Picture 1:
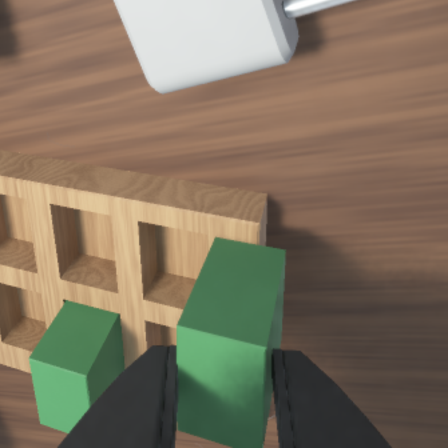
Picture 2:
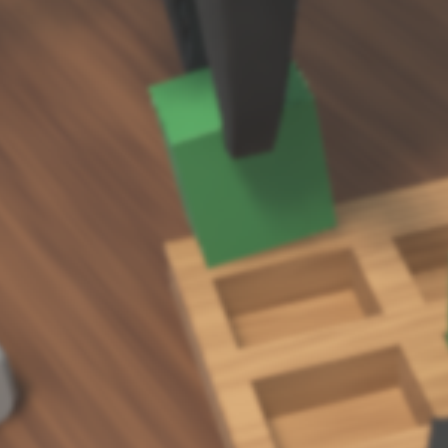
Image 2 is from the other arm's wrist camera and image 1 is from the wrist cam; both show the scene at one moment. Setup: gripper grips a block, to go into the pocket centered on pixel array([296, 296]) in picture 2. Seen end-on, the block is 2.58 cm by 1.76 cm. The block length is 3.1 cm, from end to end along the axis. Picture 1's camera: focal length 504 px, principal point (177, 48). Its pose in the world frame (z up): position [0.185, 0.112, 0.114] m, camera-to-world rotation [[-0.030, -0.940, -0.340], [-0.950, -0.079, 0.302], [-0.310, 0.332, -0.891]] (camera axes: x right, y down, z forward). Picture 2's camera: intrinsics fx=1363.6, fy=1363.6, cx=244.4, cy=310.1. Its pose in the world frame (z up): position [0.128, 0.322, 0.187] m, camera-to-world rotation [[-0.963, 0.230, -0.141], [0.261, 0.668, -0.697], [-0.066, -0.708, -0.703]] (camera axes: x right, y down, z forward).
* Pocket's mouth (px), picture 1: (173, 268)
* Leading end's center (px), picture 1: (248, 287)
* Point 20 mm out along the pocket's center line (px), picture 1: (146, 330)
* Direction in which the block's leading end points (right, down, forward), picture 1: [0.31, -0.22, 0.92]
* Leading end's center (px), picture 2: (259, 220)
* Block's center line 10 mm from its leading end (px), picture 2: (250, 181)
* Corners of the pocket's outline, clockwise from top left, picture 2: (211, 279), (351, 246), (385, 314), (237, 349)
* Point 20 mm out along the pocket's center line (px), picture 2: (291, 213)
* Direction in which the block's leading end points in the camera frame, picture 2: [0.18, 0.67, 0.72]
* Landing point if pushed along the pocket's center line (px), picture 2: (260, 226)
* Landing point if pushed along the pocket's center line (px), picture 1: (249, 282)
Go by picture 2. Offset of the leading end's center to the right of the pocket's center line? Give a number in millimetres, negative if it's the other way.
-5.9
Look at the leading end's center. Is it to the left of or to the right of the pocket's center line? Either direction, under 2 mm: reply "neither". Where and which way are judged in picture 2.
Left
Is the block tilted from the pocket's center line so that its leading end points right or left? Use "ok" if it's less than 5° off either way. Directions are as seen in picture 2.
Right
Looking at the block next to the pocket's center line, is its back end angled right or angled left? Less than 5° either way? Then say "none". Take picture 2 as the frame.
Left
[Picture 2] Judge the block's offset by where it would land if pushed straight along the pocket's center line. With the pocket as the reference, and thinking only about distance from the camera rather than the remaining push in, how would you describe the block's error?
Further from the camera than the target
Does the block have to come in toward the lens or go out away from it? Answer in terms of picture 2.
in
